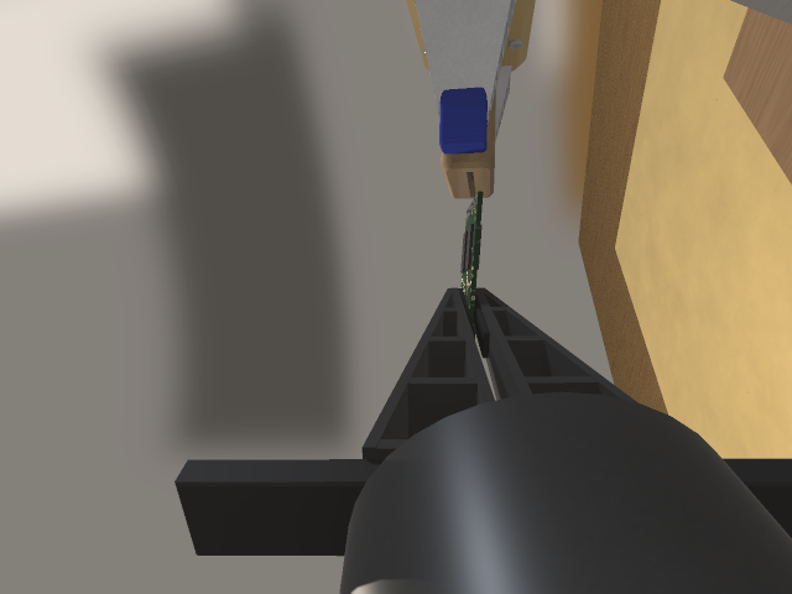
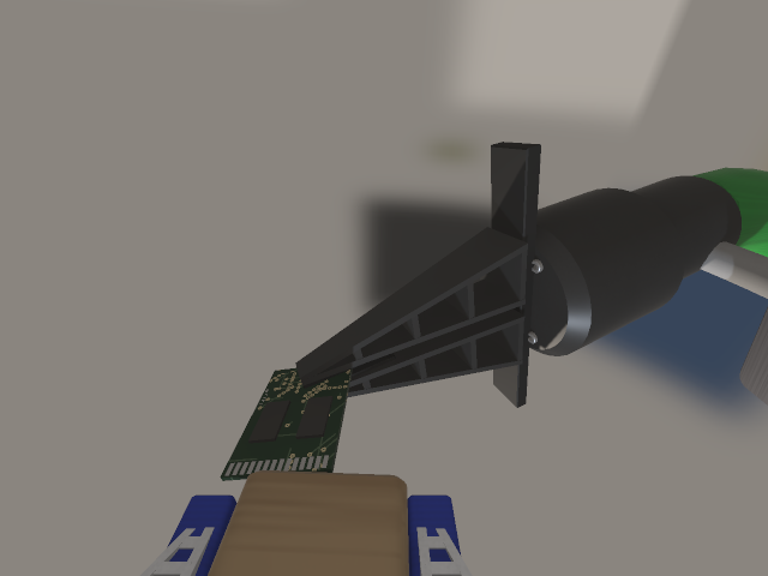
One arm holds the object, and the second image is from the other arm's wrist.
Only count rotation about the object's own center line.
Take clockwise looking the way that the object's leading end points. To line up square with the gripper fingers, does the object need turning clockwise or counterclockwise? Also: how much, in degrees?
0°
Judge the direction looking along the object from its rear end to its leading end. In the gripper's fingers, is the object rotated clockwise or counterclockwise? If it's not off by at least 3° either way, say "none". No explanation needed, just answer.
none
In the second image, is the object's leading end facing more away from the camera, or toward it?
Toward
